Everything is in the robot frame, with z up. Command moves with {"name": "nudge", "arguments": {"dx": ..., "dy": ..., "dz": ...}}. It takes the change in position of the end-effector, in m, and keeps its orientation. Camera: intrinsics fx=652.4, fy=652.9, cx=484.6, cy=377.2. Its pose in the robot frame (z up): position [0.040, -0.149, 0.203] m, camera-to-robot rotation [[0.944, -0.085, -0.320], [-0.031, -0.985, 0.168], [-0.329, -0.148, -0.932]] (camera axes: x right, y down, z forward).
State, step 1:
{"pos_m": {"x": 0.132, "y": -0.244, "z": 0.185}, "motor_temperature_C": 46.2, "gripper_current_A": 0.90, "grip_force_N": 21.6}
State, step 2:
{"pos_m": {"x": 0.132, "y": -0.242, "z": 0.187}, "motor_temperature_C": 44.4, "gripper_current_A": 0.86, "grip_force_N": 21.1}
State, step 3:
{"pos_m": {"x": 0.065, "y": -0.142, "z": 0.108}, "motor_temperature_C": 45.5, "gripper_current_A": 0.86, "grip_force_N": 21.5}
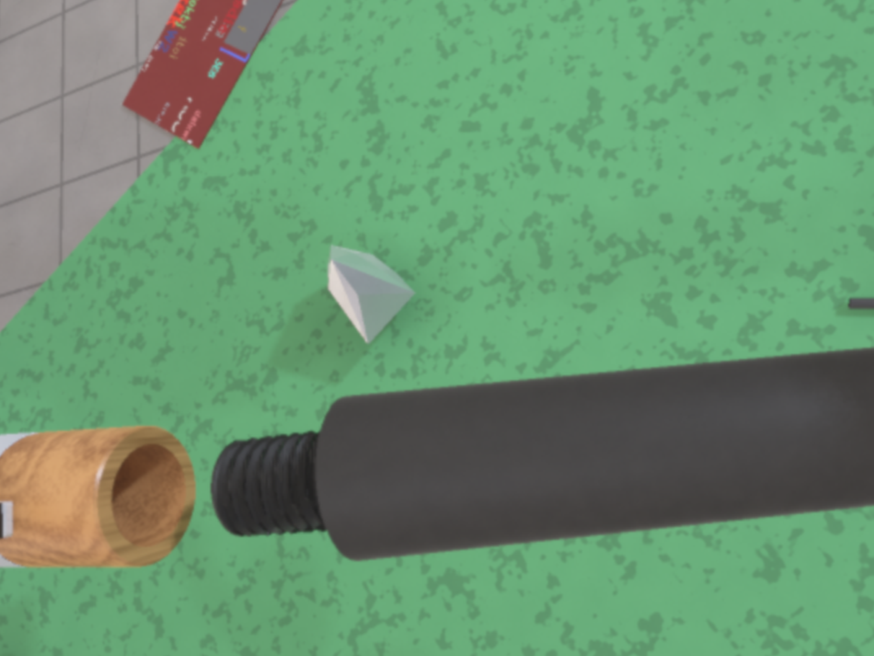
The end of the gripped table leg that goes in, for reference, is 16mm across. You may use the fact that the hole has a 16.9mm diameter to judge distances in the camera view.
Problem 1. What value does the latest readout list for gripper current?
0.86 A
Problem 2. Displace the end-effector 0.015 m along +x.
{"name": "nudge", "arguments": {"dx": 0.015, "dy": 0.000, "dz": 0.000}}
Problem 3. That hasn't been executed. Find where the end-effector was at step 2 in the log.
{"x": 0.132, "y": -0.242, "z": 0.187}
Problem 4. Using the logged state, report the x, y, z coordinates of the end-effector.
{"x": 0.065, "y": -0.142, "z": 0.108}
